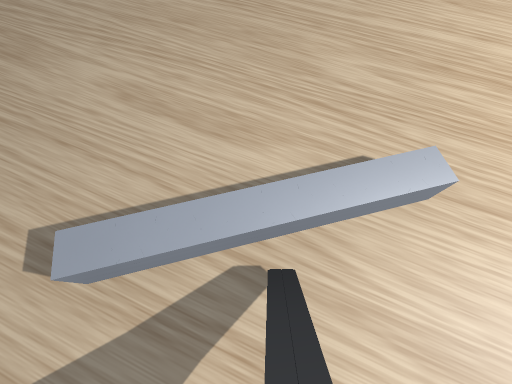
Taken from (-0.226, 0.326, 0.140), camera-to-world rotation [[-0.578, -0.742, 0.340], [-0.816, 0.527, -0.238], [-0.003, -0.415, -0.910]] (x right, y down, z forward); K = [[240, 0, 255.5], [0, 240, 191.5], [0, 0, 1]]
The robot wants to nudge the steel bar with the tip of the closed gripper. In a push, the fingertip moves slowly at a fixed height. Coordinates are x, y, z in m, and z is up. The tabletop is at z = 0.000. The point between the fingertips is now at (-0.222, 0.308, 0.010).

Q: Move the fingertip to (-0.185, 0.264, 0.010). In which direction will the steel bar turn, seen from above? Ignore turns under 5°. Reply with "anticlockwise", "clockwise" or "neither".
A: anticlockwise

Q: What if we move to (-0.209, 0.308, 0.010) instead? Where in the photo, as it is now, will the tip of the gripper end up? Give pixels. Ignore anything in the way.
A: (265, 252)

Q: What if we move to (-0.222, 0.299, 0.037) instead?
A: (303, 254)

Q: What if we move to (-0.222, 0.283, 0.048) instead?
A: (339, 225)
